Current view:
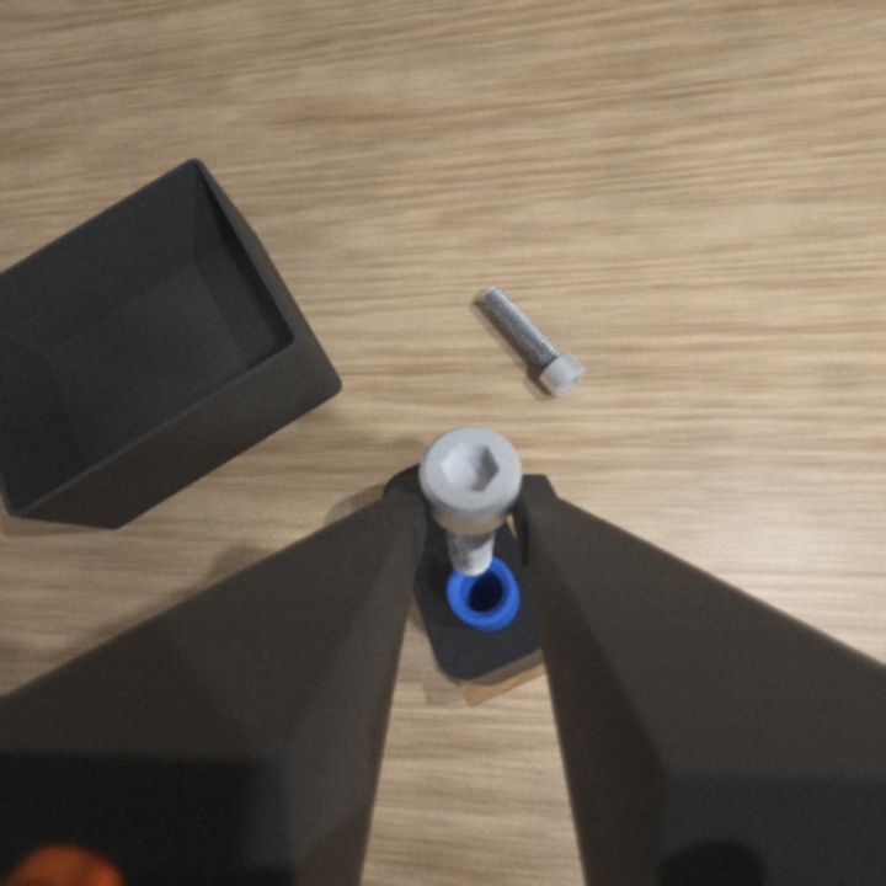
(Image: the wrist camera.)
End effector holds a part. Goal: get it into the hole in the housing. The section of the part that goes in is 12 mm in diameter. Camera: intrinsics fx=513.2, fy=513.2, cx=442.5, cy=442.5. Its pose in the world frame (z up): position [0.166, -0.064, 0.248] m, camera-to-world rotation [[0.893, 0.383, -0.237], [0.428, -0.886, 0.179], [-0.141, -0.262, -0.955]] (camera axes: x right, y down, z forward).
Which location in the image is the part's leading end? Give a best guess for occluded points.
(470, 555)
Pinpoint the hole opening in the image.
(480, 588)
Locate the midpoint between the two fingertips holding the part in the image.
(470, 492)
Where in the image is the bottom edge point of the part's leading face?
(471, 576)
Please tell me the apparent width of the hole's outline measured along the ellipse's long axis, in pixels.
45
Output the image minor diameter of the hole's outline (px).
44
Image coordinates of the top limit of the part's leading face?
(470, 536)
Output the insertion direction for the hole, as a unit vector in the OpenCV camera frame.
[0.23, 0.45, 0.86]
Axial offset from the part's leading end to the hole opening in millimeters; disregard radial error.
Hard to tell when looking along the axis: roughly 3 to 20 mm. A look from the side would settle it.
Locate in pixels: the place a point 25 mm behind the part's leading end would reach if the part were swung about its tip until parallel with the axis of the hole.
(452, 528)
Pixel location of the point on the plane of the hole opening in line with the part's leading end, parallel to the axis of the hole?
(476, 564)
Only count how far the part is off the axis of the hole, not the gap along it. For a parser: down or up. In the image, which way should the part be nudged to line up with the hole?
down
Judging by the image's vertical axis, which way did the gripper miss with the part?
Up
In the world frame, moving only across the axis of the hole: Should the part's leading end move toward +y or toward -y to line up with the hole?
-y
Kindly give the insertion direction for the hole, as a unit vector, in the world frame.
[0.17, -0.15, -0.97]
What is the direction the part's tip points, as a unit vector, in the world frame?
[0.01, -0.23, -0.97]
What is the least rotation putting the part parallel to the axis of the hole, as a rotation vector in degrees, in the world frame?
[4, -9, 2]
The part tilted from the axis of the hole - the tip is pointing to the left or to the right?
Left
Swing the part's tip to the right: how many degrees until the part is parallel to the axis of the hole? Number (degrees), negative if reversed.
10
